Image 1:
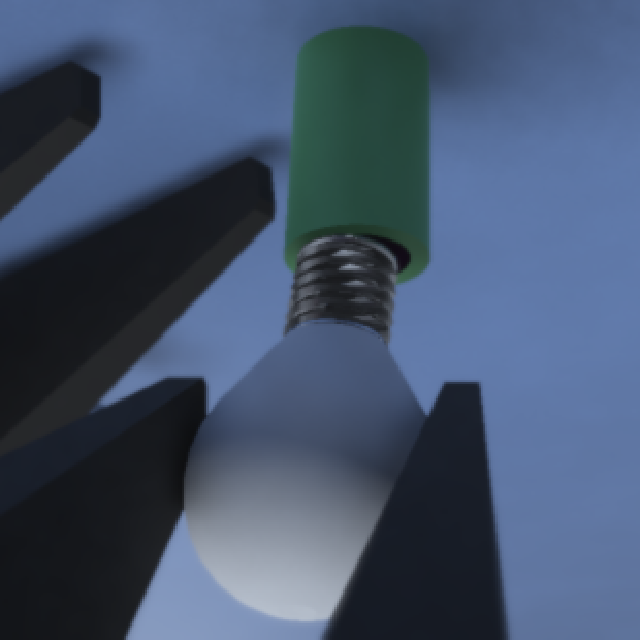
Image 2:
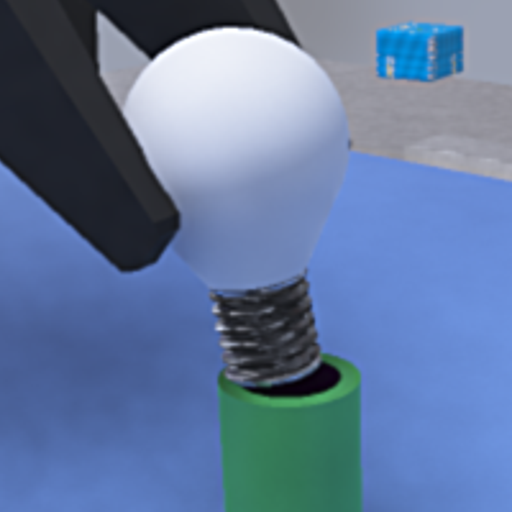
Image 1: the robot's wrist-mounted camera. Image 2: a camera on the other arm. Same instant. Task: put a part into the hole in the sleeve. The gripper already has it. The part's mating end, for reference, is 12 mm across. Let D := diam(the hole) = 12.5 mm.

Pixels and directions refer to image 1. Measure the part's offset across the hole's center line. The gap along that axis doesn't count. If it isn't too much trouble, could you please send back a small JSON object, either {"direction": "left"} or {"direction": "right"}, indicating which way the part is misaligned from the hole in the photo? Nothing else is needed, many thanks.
{"direction": "left"}
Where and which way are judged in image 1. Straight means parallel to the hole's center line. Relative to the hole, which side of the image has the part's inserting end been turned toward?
Right
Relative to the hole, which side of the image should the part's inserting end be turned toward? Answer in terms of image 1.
Left
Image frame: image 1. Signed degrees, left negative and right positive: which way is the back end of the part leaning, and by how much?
-5°
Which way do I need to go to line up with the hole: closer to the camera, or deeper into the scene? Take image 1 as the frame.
Deeper into the scene.
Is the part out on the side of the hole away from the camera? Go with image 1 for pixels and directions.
No
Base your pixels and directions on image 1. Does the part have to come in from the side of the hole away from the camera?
No
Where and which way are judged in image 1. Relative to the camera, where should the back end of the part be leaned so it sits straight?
Away from the camera
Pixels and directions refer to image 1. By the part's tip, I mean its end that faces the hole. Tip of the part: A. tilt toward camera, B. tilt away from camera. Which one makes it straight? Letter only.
A
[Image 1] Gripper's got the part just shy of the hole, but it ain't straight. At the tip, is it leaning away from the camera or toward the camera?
Away
